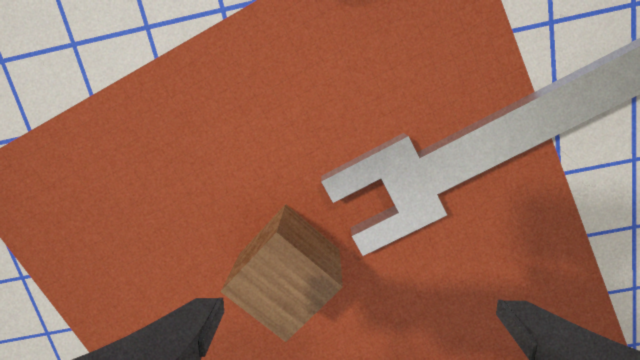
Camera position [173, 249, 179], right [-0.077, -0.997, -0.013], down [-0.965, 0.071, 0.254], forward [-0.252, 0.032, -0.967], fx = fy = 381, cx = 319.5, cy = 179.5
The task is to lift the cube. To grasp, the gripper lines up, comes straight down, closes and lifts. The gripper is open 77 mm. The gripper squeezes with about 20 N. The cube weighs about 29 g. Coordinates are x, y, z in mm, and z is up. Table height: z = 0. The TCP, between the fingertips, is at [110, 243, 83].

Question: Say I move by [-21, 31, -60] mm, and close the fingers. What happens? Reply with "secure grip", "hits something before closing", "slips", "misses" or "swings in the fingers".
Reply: secure grip

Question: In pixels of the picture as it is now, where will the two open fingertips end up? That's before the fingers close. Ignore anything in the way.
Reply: [196, 274] and [366, 275]

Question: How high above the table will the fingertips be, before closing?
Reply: 23 mm
